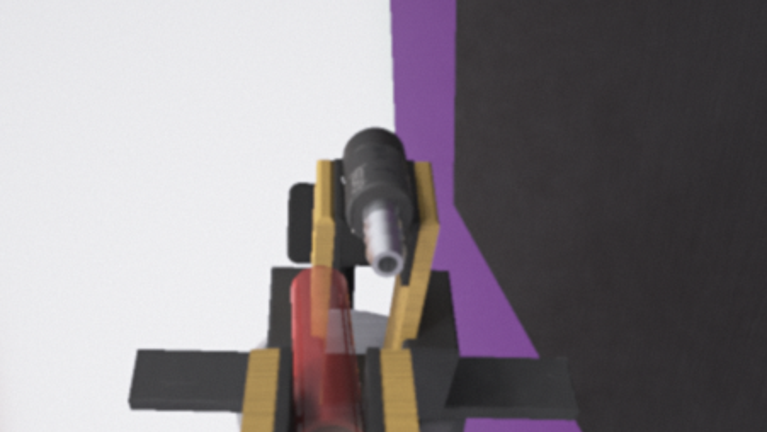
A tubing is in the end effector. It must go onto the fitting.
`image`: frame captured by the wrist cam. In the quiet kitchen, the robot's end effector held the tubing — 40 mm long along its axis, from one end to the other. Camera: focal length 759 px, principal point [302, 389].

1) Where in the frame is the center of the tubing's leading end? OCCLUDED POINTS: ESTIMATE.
[319, 288]
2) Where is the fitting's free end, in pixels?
[387, 264]
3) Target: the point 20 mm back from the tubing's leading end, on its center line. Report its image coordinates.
[324, 357]
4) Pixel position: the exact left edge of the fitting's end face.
[371, 265]
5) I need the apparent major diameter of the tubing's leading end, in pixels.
55 px
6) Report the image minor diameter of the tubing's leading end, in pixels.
46 px
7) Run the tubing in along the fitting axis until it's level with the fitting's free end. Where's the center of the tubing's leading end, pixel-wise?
[319, 270]
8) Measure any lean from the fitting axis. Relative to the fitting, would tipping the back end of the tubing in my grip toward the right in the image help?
No
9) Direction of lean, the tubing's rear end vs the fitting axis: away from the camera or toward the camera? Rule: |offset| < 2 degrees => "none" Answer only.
none
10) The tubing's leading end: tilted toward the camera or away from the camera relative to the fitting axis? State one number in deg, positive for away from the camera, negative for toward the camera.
+1
